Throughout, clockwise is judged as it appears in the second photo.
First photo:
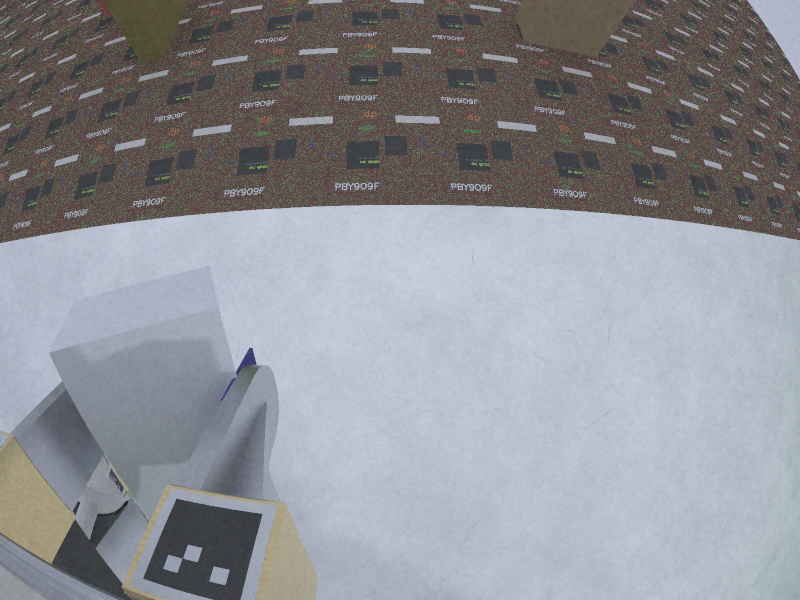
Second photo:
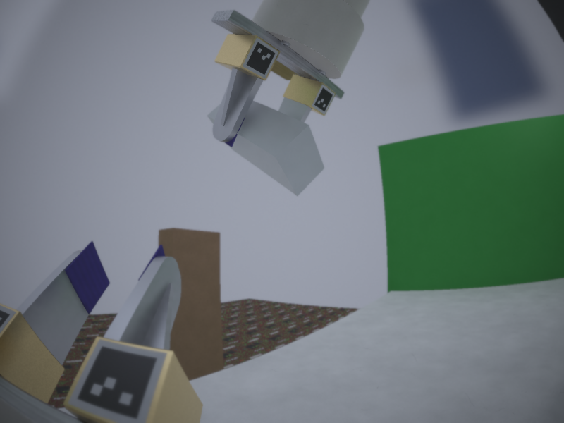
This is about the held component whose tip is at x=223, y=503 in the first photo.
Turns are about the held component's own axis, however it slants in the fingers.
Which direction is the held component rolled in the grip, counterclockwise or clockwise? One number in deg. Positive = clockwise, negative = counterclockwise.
+30

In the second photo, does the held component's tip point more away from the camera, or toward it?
toward
